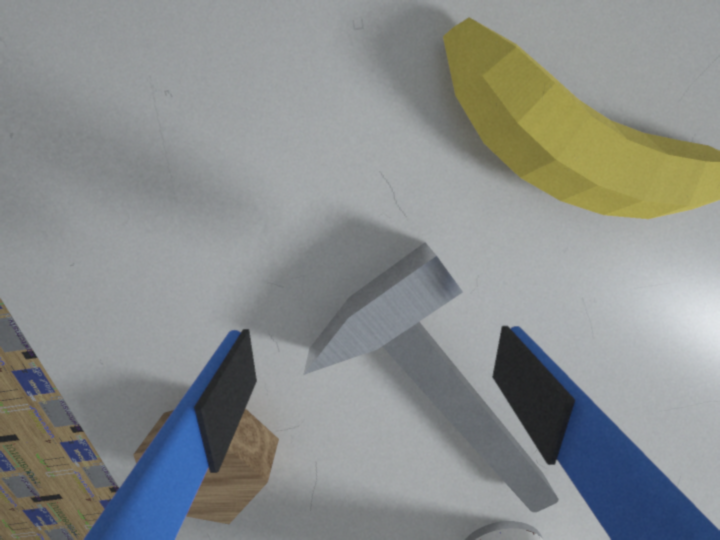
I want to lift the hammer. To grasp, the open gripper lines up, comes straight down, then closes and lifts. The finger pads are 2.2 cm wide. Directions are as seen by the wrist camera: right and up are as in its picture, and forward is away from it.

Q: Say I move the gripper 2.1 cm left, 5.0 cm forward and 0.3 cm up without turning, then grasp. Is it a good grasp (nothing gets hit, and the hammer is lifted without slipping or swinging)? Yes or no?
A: No
